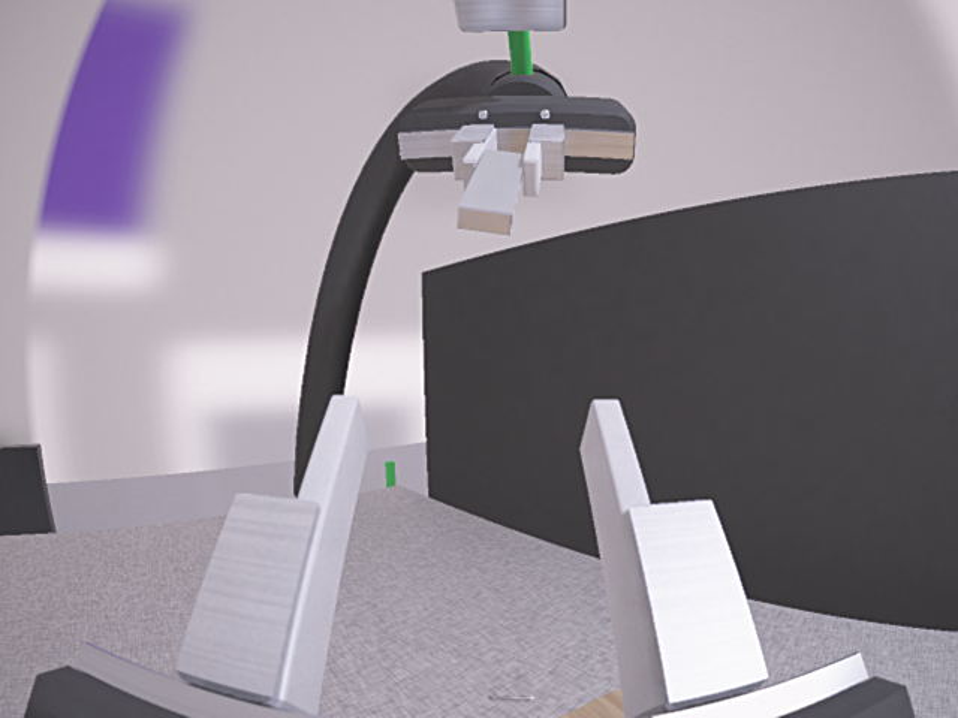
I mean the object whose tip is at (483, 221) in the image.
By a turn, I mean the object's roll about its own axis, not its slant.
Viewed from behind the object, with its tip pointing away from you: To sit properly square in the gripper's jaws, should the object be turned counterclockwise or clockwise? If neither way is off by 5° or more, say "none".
clockwise
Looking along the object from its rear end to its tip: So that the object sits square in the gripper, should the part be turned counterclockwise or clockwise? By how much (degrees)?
clockwise, 8°
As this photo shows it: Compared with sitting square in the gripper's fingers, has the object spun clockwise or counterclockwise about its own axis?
clockwise
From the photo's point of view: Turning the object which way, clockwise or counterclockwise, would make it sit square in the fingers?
counterclockwise
